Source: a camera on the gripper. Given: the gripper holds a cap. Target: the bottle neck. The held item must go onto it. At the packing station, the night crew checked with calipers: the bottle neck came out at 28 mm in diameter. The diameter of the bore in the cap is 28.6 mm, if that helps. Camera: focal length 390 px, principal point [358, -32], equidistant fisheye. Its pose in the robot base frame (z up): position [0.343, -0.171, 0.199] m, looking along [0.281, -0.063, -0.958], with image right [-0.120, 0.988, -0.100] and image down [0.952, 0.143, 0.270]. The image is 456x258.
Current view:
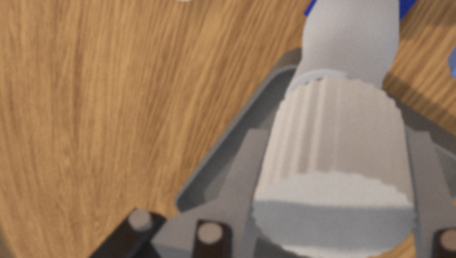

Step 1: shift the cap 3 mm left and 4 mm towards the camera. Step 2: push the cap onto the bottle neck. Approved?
Not yet. That move goes the wrong way. Swing the cap's rear end 6.1 degrees left, pivoting on its leading end. Shift the cap 3 mm left and 4 mm away from the camera. Then slide it straight on.

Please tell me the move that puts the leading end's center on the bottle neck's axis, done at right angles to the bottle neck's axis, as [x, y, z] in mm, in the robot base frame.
[3.2, -3.8, 0.0]

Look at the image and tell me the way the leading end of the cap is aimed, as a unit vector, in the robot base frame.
[-0.03, -0.10, -0.99]

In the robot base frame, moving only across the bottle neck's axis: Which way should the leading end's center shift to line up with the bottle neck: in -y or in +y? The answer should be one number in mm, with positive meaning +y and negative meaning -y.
-4
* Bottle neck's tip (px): [330, 111]
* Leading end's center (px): [339, 128]
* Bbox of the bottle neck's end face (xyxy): [286, 72, 377, 145]
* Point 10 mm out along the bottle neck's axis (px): [324, 132]
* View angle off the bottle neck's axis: 37.9 degrees
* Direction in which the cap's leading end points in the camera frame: [0.00, -0.31, 0.95]

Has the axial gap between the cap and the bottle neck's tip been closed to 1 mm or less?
No
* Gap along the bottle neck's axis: 11 mm
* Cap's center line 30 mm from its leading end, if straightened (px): [318, 216]
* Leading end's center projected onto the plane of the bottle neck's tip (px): [344, 104]
